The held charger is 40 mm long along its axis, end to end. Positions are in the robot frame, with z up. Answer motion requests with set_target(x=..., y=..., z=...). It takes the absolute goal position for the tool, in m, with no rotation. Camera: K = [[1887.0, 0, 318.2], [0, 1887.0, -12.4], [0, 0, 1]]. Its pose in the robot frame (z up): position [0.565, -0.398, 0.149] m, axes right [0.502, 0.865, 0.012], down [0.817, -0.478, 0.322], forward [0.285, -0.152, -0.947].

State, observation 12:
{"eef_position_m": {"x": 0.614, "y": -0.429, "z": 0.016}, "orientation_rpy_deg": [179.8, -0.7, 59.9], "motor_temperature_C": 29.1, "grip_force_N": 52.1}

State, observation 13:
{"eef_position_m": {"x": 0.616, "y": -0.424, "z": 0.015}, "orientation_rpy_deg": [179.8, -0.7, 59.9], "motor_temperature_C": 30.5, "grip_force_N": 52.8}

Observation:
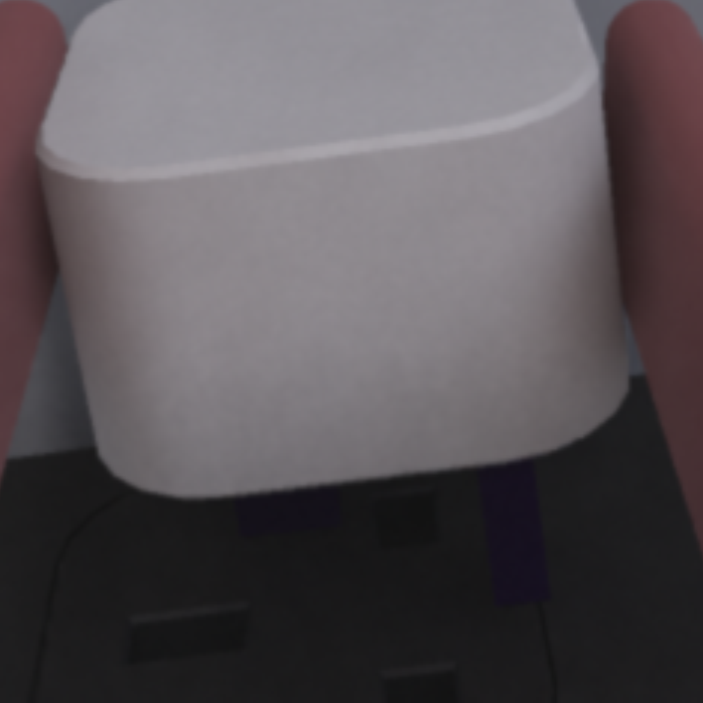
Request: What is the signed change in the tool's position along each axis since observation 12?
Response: {"x": 0.002, "y": 0.005, "z": -0.001}
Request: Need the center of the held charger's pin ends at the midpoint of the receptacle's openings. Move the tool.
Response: set_target(x=0.615, y=-0.432, z=0.025)
